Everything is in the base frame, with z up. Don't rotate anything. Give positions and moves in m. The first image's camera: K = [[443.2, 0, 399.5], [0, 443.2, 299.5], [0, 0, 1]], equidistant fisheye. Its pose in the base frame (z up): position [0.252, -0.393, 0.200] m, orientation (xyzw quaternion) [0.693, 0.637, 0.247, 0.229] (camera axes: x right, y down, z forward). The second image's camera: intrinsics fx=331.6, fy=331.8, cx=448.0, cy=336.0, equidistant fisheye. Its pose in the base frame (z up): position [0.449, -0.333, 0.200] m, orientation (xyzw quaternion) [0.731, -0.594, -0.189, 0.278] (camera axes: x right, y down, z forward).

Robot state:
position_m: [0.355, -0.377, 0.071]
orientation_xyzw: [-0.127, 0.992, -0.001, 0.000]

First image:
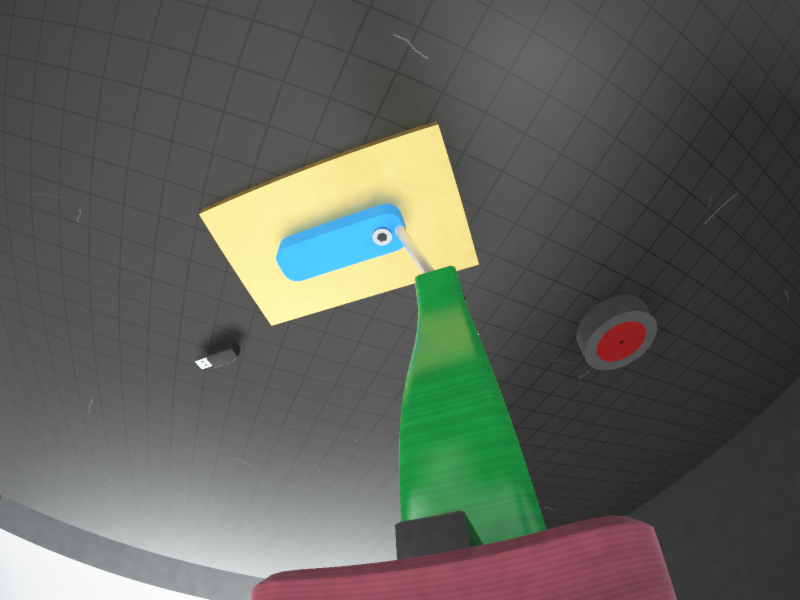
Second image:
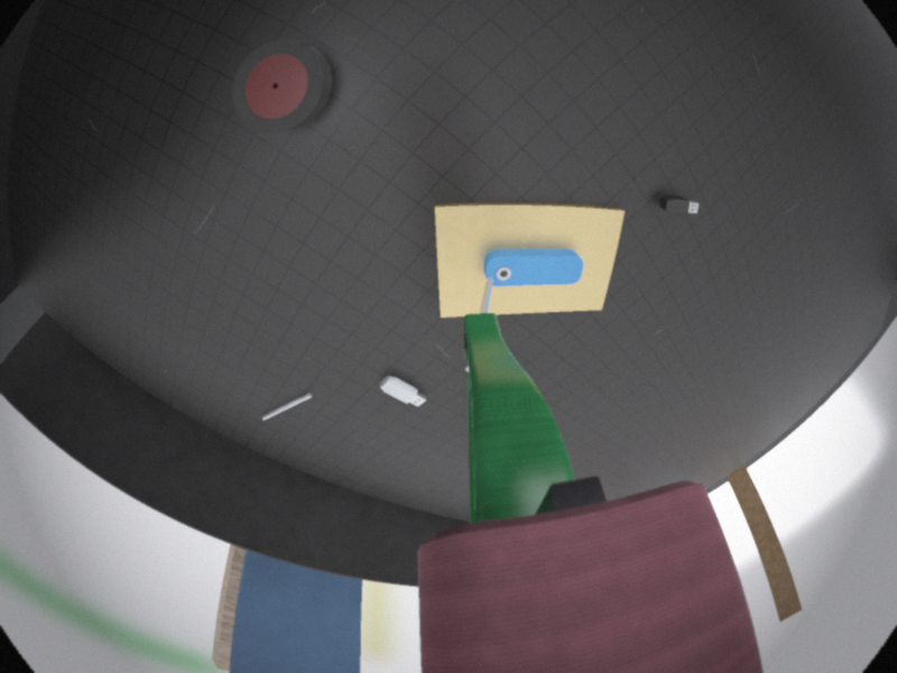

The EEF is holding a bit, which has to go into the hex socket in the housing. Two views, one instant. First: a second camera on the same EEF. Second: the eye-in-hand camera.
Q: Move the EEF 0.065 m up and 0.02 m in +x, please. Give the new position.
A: [0.375, -0.377, 0.136]
